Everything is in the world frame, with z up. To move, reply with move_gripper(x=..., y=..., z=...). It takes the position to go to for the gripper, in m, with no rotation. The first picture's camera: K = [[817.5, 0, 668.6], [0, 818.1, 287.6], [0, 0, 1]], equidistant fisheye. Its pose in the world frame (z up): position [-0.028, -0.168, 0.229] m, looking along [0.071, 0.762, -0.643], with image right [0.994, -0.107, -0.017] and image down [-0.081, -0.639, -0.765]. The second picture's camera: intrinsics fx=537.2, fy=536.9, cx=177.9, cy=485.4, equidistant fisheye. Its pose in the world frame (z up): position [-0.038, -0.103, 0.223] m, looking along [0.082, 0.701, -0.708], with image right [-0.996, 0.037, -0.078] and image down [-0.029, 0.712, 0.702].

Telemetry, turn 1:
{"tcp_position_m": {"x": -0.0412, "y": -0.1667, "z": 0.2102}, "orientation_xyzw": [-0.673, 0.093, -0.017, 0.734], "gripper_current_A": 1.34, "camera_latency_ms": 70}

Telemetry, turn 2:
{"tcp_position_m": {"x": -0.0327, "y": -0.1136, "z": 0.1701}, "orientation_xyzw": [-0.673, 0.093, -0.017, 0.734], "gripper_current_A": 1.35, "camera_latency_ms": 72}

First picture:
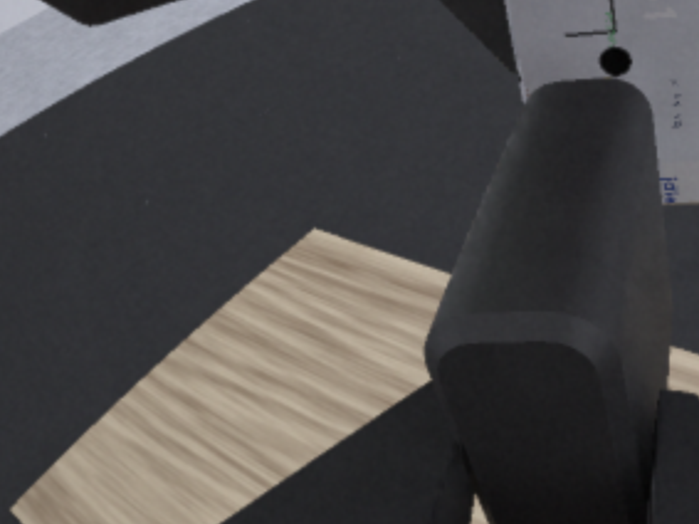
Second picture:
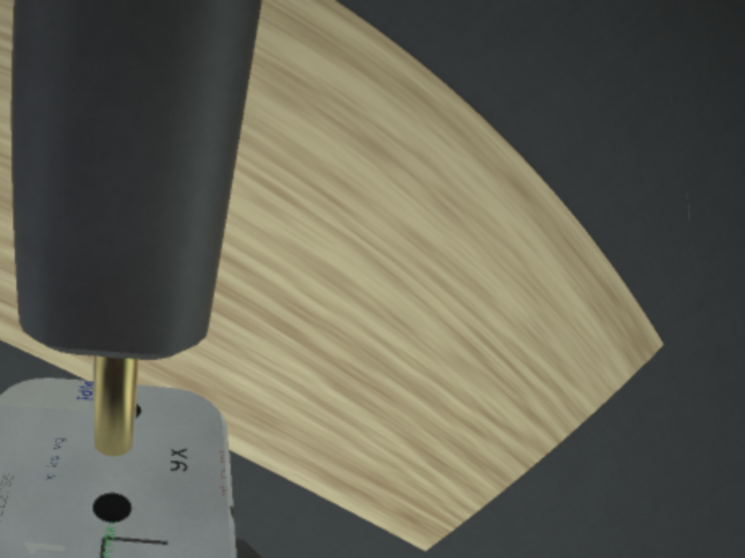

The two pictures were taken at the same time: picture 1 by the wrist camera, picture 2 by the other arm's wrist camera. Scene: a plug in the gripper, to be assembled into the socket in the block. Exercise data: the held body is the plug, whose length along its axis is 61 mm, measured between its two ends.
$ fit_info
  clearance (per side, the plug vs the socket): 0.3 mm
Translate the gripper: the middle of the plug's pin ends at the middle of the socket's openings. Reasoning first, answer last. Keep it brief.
Now at {"x": -0.0327, "y": -0.1136, "z": 0.1701}
Move by {"x": 0.0015, "y": 0.0104, "z": -0.0004}
x: -0.0327 + 0.0015 = -0.0312
y: -0.1136 + 0.0104 = -0.1032
z: 0.1701 - 0.0004 = 0.1697
Final answer: move_gripper(x=-0.0312, y=-0.1032, z=0.1697)

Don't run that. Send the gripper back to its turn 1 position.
move_gripper(x=-0.0412, y=-0.1667, z=0.2102)
